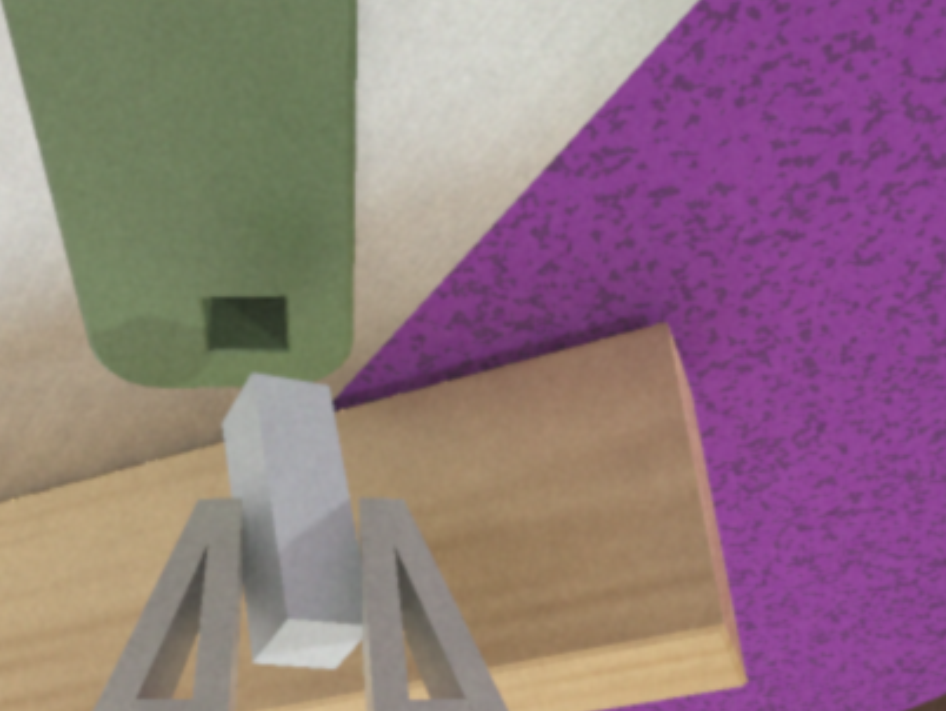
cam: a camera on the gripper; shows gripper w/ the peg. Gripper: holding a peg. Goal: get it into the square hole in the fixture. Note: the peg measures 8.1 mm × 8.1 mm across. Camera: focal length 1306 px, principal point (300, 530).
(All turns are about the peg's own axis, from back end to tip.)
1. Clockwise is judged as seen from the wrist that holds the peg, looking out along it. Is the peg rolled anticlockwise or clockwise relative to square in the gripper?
Clockwise

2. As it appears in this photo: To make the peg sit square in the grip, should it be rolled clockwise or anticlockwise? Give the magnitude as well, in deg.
Anticlockwise, 23°

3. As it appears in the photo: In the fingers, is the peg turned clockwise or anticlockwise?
Clockwise

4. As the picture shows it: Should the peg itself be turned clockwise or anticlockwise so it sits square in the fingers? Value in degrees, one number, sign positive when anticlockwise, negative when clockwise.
23
